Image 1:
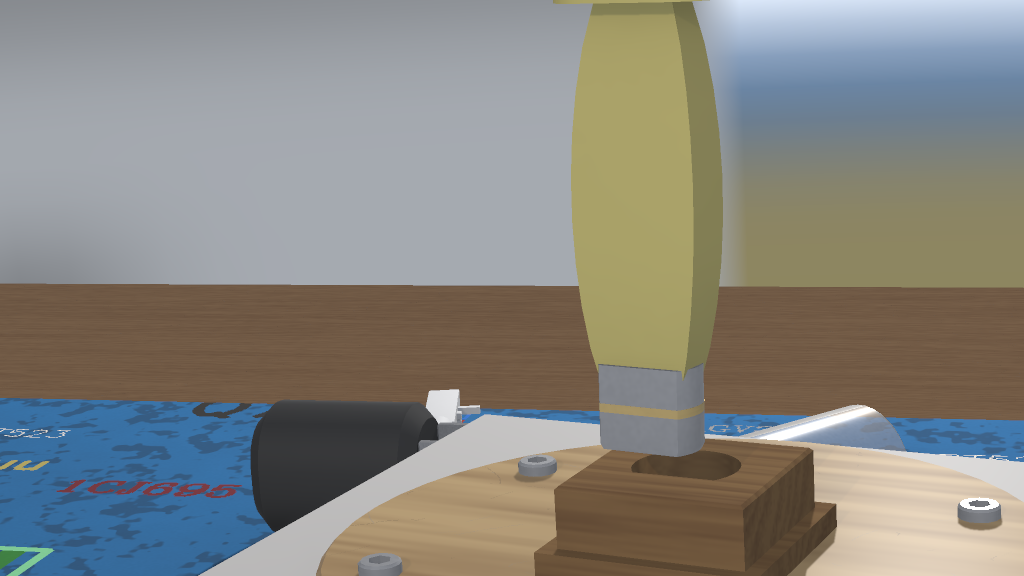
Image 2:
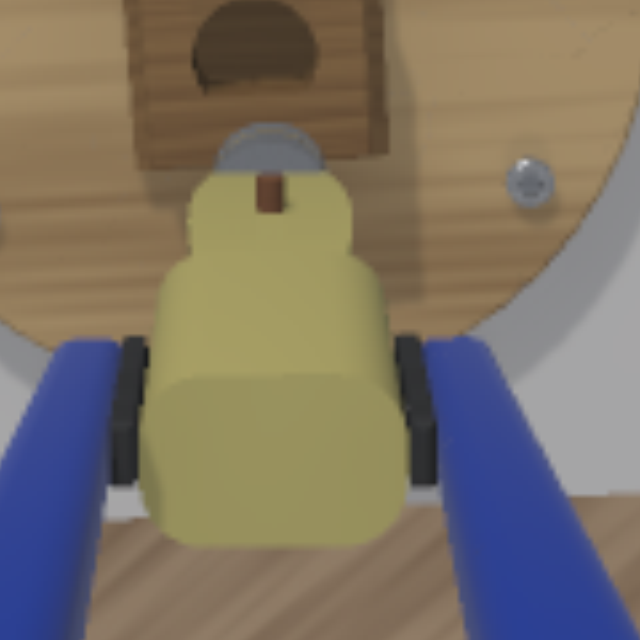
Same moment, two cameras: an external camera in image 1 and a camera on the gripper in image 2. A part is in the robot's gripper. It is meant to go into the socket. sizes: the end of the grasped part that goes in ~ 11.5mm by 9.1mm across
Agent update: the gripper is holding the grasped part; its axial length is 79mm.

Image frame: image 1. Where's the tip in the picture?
(652, 446)
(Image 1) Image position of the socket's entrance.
(686, 466)
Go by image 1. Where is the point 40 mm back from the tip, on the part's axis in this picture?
(644, 84)
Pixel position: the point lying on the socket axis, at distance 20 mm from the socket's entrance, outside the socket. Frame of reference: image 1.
(679, 298)
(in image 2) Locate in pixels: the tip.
(269, 176)
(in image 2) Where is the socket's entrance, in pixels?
(254, 57)
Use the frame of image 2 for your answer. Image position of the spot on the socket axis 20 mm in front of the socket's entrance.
(254, 110)
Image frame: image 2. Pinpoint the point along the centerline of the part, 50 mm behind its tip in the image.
(271, 330)
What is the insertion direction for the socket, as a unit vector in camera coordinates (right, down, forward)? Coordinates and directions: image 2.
[0.03, -0.25, 0.97]
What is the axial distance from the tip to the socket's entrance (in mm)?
6 mm
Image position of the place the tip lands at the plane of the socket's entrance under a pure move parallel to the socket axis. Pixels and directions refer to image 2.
(269, 160)
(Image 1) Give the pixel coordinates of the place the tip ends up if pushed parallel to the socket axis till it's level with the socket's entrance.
(654, 495)
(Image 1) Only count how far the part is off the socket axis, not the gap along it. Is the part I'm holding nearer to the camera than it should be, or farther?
It's nearer than it should be.
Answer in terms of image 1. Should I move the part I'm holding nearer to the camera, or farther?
I should move it farther.
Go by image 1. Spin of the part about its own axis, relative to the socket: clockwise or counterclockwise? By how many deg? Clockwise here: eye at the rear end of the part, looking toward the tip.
clockwise, 3°
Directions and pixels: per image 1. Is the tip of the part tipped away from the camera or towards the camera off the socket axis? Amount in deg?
towards, 2°
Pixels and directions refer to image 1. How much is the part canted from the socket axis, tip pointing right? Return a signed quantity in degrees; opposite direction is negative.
-1
